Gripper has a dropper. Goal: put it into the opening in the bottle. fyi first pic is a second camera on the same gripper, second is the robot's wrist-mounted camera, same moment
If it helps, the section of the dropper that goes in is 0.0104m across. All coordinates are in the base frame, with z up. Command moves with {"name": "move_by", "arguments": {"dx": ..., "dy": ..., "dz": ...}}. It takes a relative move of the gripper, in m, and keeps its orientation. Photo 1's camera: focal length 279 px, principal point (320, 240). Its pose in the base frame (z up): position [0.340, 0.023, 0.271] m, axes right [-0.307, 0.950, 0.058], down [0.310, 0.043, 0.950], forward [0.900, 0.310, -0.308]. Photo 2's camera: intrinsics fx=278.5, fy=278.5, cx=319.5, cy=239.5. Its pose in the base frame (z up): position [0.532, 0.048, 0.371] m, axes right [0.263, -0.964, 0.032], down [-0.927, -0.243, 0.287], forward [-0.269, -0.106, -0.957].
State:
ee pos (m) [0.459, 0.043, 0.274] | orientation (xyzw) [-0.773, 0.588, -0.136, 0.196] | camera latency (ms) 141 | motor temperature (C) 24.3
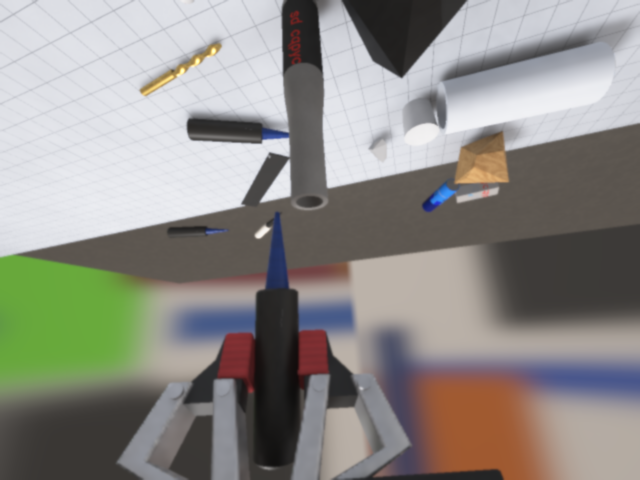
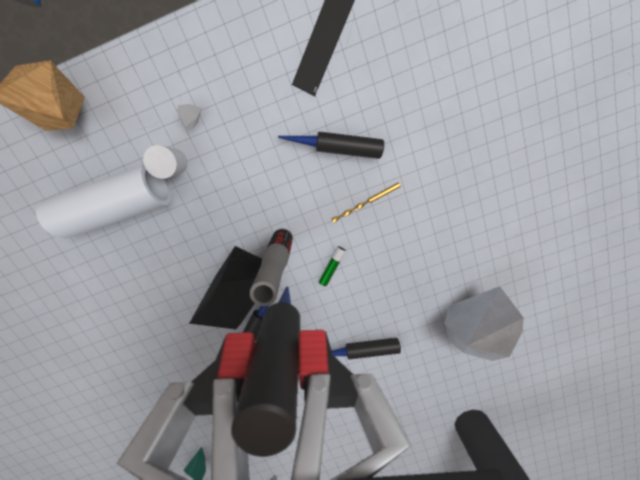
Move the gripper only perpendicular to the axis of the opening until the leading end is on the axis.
{"name": "move_by", "arguments": {"dx": -0.009, "dy": 0.013, "dz": 0.000}}
